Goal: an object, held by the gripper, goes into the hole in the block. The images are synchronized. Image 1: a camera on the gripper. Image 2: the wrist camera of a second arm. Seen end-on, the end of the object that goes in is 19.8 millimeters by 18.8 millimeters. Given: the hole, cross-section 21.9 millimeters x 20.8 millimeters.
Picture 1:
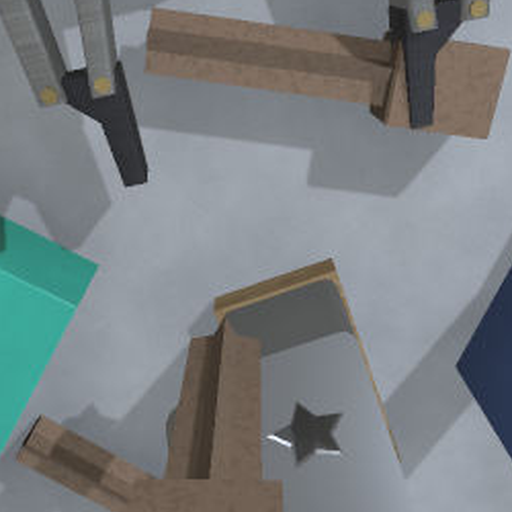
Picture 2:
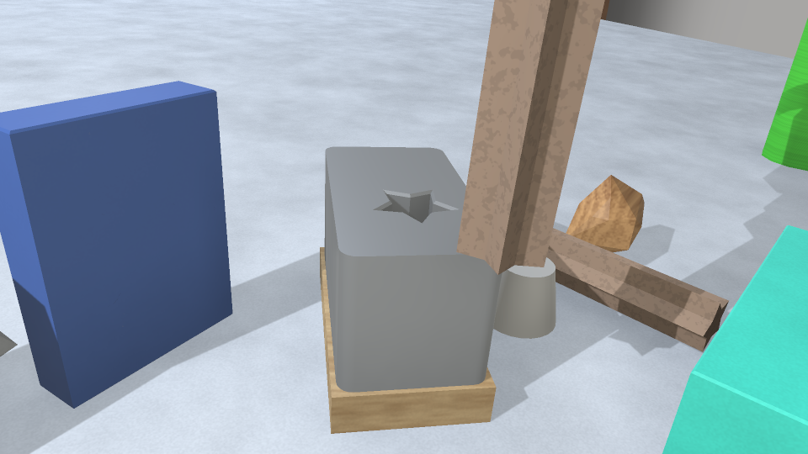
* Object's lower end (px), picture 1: [225, 349]
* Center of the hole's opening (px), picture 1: [309, 435]
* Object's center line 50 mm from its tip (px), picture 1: [216, 456]
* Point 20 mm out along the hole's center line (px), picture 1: [316, 476]
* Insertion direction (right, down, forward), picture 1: [0.00, -0.36, 0.93]
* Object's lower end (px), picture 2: [500, 253]
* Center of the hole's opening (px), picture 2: [414, 203]
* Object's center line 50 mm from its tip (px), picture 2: [543, 26]
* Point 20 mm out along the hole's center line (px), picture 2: [419, 136]
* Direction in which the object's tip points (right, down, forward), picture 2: [-0.10, 0.89, 0.44]
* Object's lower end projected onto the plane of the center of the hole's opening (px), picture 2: [497, 271]
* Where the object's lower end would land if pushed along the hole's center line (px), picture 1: [225, 341]
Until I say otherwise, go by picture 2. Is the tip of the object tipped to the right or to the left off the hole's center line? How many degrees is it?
Left, 2°
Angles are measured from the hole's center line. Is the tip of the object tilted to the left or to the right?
The tip is tilted to the left.
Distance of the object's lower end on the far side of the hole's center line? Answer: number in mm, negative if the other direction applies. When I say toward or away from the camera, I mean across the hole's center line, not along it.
-34.1
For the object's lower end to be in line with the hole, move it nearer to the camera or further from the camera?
Further
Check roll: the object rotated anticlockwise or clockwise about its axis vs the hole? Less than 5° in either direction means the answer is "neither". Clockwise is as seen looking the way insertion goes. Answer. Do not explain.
Clockwise
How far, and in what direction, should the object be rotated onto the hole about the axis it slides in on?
20 degrees counterclockwise
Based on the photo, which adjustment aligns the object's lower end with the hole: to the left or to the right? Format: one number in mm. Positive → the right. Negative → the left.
-23.3
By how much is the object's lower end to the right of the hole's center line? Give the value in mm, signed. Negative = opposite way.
23.3
